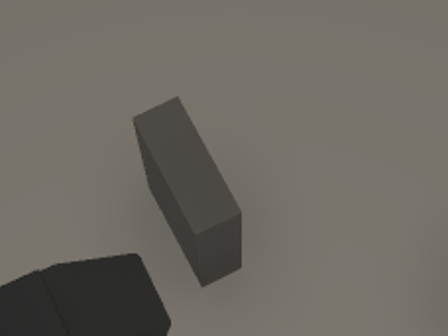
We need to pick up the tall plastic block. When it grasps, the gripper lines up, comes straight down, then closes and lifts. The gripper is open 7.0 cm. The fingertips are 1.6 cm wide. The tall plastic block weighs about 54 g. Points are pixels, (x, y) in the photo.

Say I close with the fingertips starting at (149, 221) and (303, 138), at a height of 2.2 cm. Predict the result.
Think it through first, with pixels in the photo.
Way in: clear.
The fingers overlap it by 4.5 cm from their tips.
Width at the pads: 1.7 cm
Once gripped, the pads press on it head-on.
Weight: about 54 g
Center of mass: (190, 198), 0.4 cm horizontally from the middle of where it's gripped
The pads can hold that.
Answer: It's held firmly, and lifts cleanly.
